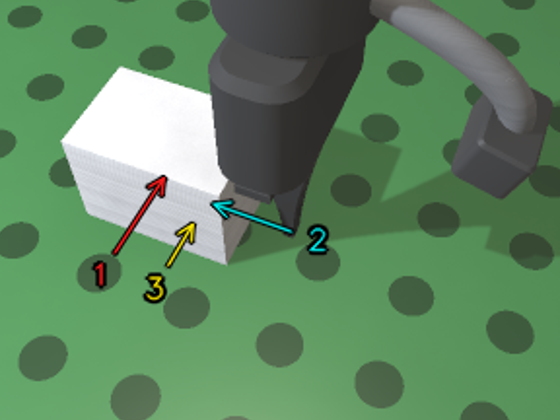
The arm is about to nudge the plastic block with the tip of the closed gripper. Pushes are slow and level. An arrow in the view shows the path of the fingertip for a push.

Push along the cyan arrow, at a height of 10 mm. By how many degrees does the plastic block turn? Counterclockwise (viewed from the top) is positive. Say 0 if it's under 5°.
0
